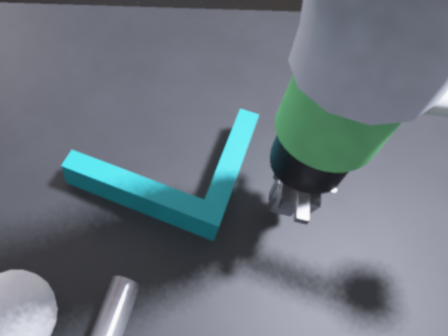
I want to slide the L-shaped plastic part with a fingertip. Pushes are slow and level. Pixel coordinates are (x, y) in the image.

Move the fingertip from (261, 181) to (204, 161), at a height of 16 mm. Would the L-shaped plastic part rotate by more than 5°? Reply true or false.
true

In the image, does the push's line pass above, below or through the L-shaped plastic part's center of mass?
Above it

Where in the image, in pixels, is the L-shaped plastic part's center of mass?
(180, 180)
